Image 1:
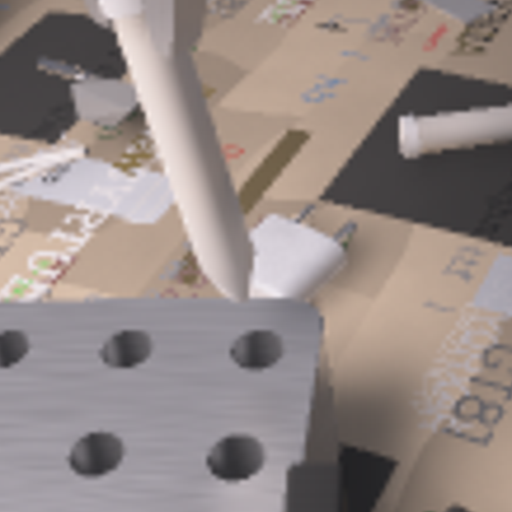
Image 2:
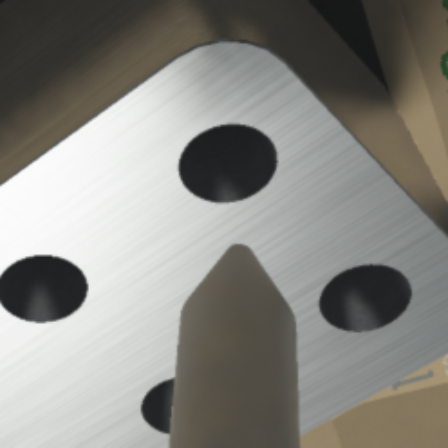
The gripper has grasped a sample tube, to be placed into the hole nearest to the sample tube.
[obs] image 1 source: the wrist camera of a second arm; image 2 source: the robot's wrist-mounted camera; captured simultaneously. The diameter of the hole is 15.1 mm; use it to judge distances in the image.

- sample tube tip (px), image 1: (241, 299)
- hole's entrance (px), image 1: (257, 349)
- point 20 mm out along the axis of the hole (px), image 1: (247, 297)
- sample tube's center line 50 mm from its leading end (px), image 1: (185, 136)
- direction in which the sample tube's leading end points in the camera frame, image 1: [0.19, 0.67, 0.71]
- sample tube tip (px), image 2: (239, 253)
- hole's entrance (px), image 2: (227, 164)
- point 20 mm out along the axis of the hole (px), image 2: (253, 254)
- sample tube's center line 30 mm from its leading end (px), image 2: (234, 429)
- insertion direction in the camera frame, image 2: [-0.01, -0.50, 0.86]
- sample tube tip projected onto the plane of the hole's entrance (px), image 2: (216, 168)
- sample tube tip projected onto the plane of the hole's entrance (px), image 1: (251, 348)
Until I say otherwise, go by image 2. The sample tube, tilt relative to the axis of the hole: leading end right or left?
right
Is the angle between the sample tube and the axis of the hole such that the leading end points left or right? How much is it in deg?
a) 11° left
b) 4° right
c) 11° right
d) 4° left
c
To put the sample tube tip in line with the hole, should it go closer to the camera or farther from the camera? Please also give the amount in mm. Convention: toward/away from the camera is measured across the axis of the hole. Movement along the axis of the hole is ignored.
0 mm
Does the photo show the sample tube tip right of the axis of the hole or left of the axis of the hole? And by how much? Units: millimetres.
left, 2 mm
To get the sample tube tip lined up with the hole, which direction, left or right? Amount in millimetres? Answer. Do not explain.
right, 2 mm
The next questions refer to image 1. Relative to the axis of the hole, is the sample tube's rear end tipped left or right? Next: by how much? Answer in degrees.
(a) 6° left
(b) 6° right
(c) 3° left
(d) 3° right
a
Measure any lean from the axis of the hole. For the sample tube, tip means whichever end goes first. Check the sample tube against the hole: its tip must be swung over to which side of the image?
Left
